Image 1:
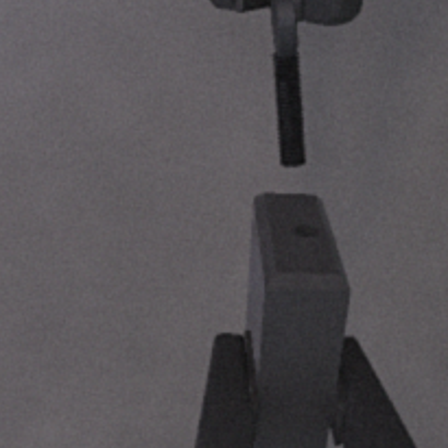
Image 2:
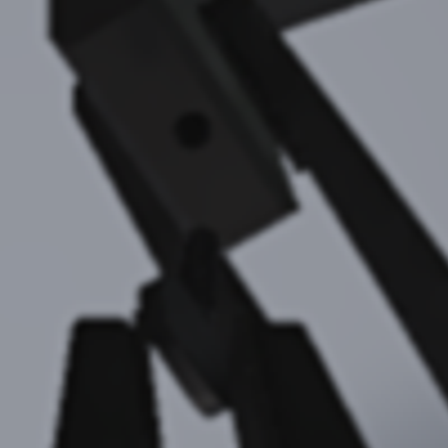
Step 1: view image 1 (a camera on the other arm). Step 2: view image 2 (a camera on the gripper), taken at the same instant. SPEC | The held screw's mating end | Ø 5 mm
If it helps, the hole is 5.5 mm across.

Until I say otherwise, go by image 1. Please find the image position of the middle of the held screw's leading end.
(292, 163)
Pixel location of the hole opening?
(306, 231)
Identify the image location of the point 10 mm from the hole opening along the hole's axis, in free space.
(310, 185)
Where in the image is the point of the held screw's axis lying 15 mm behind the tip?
(287, 84)
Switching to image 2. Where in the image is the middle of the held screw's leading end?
(202, 243)
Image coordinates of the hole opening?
(193, 130)
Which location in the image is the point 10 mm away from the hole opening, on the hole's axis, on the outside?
(200, 160)
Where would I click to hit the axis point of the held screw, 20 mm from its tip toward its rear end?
(192, 318)
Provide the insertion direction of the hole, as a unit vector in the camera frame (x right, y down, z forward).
[0.00, -0.47, 0.88]
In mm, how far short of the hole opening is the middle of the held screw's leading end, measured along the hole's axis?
17 mm
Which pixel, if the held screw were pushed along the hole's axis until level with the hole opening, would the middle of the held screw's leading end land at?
(189, 187)
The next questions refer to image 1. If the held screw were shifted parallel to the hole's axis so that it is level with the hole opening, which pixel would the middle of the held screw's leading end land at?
(286, 246)
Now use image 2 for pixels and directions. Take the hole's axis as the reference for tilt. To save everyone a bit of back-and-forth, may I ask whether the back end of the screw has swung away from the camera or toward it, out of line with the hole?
Toward
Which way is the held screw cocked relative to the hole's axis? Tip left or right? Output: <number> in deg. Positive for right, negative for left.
8
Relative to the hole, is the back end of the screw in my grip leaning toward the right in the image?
No
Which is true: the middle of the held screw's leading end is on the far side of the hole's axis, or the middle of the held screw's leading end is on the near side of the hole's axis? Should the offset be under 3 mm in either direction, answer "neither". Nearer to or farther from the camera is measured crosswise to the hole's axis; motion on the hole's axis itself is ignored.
far side
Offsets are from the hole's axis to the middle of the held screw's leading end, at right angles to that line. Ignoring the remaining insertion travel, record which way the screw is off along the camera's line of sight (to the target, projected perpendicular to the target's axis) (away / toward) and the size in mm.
Away, 8 mm
